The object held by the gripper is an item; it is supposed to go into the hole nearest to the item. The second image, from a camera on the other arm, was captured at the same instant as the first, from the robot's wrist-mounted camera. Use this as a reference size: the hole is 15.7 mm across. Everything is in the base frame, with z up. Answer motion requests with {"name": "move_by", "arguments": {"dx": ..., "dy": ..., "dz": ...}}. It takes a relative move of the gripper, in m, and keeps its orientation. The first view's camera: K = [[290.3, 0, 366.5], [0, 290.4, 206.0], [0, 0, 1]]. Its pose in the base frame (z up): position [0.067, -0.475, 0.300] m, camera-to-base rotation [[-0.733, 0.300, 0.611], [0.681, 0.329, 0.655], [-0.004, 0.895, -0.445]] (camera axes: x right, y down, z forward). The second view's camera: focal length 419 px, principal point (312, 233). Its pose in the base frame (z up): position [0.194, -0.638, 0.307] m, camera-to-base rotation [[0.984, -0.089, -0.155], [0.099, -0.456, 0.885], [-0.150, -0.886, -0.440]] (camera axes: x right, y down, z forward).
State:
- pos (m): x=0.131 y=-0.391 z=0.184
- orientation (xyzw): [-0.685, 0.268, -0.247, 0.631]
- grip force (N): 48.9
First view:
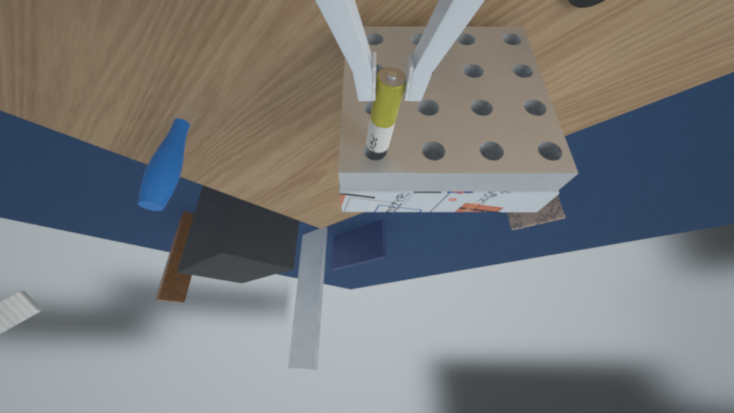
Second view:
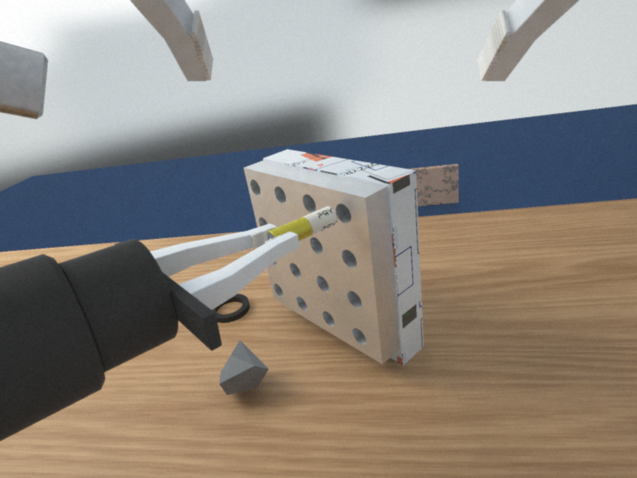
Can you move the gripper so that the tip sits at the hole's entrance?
{"name": "move_by", "arguments": {"dx": 0.008, "dy": 0.007, "dz": -0.003}}
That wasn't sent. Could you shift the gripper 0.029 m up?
{"name": "move_by", "arguments": {"dx": 0.000, "dy": 0.000, "dz": 0.029}}
